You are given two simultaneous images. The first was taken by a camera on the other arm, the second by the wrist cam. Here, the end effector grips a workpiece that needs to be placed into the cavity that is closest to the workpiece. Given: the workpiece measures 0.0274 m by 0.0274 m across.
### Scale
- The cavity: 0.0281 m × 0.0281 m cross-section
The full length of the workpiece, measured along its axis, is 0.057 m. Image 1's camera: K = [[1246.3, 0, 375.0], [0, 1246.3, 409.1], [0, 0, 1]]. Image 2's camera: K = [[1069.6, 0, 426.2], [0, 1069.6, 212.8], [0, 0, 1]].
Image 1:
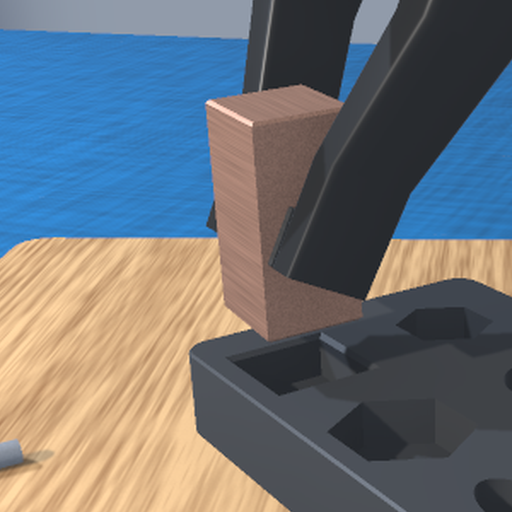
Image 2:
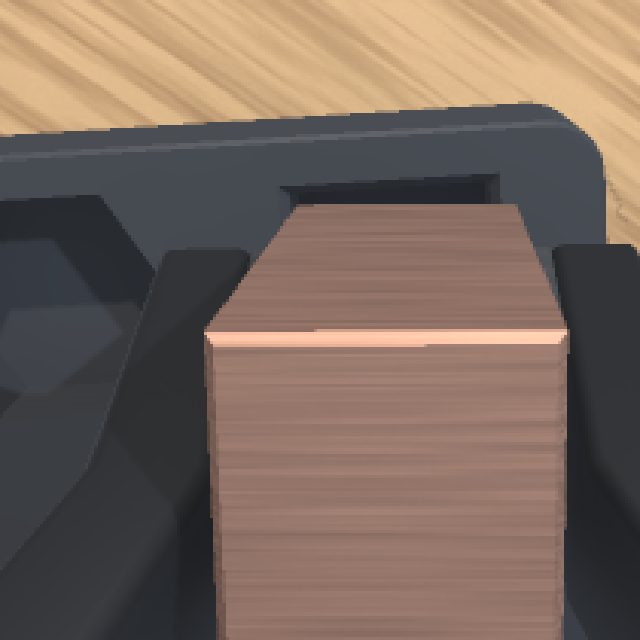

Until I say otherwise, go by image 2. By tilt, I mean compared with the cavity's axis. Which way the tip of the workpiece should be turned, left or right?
It should be turned to the left.

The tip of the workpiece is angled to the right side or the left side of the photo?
It is angled to the right side.

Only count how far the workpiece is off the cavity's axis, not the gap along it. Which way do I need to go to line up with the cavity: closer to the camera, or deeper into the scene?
Deeper into the scene.

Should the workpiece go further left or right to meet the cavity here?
left

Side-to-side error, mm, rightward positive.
1.6 mm

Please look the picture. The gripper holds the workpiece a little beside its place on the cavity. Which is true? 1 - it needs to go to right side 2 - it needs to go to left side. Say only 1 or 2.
2

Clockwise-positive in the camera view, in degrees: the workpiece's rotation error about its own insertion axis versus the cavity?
3°
